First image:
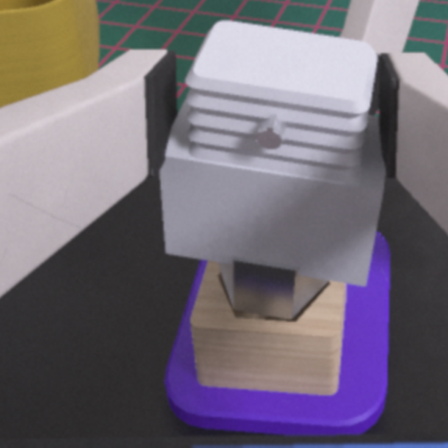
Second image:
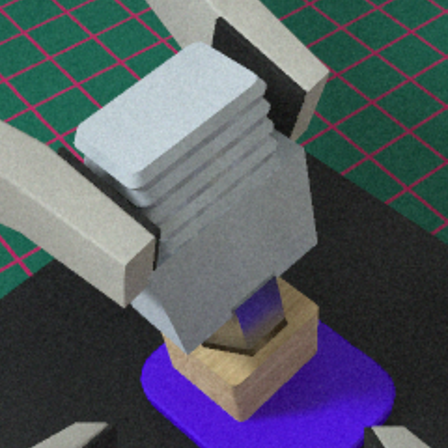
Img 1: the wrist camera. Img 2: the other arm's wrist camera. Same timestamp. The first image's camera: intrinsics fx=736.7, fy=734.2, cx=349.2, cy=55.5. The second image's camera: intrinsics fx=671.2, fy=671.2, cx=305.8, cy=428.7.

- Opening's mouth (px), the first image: (273, 279)
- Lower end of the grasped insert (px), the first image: (272, 275)
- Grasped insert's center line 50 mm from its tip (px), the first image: (281, 127)
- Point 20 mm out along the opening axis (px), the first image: (271, 221)
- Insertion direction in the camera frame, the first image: [-0.03, 0.85, 0.52]
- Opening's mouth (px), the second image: (238, 315)
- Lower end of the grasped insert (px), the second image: (238, 311)
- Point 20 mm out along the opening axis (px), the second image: (232, 270)
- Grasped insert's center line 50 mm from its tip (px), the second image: (192, 176)
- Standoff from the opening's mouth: 2 mm
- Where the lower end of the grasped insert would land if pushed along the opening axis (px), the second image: (239, 315)
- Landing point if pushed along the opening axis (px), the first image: (272, 279)
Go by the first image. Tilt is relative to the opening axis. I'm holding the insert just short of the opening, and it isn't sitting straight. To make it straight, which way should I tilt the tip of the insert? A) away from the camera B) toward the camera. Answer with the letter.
B
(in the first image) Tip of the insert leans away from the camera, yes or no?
Yes
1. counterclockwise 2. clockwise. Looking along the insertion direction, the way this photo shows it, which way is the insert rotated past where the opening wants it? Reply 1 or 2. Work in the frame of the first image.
2
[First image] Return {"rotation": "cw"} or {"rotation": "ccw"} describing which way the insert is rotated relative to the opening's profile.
{"rotation": "cw"}
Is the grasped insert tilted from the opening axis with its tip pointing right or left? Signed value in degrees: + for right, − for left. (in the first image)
-3.4
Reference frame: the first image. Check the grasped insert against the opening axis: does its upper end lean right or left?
Right
